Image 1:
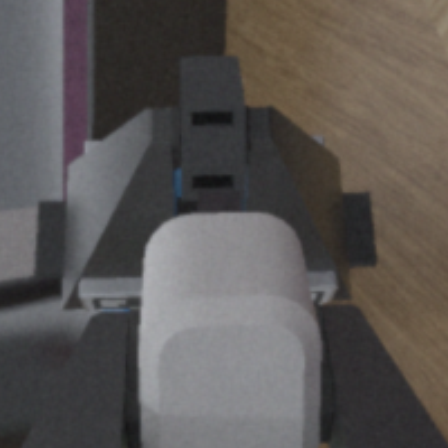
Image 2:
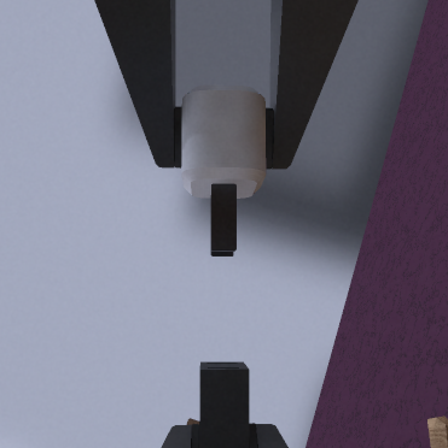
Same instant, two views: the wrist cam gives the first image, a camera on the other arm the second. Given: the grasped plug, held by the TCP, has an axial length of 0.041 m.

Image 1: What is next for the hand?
It's lined up and straight, so slide it straight in.
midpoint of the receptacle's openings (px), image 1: (213, 151)
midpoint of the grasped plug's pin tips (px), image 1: (218, 231)
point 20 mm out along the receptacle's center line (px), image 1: (217, 204)
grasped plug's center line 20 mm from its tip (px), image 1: (224, 305)
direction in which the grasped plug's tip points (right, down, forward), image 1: [-0.06, -0.26, 0.96]
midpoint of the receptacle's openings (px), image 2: (223, 365)
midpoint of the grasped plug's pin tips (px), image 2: (223, 254)
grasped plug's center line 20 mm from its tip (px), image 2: (223, 179)
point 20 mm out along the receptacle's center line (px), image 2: (223, 287)
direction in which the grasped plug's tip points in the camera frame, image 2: [0.00, 0.99, -0.11]
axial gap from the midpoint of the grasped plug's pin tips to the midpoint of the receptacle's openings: 28.8 mm
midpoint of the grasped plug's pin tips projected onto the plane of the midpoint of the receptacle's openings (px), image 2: (223, 365)
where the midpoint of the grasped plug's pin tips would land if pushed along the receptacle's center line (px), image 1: (213, 151)
